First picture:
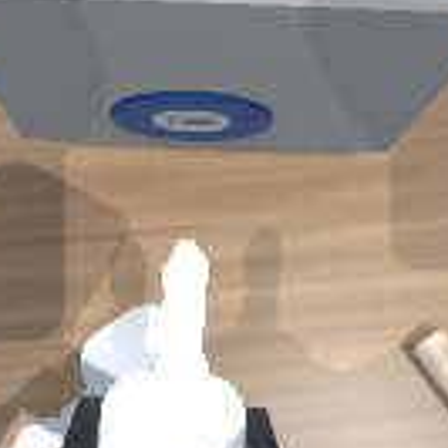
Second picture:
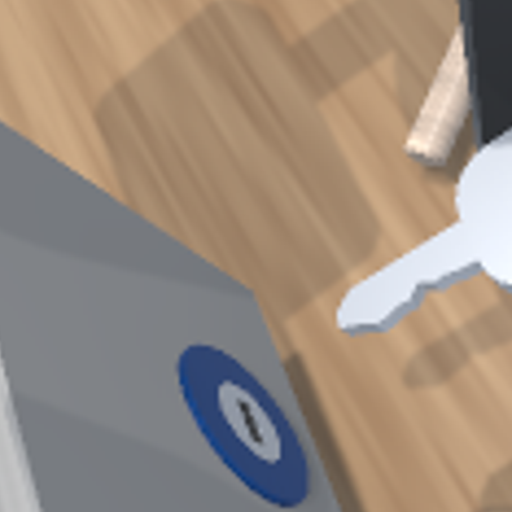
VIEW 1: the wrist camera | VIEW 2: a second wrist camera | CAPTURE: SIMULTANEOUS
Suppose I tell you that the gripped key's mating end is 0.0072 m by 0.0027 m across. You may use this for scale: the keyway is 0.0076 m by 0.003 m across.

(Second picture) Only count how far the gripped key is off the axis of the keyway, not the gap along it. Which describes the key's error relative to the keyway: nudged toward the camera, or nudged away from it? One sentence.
It's nudged toward the camera.

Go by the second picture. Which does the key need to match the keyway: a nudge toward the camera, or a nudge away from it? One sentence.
It needs a nudge away from the camera.

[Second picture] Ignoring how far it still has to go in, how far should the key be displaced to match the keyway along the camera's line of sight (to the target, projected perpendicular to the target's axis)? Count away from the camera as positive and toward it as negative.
+5 mm

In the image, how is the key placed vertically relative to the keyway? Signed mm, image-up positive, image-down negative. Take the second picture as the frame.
+3 mm

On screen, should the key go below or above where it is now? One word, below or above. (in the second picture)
below

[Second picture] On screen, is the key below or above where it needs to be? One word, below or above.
above

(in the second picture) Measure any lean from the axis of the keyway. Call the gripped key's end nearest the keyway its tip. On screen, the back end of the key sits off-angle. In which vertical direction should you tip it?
Up

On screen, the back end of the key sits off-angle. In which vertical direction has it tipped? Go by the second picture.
Down
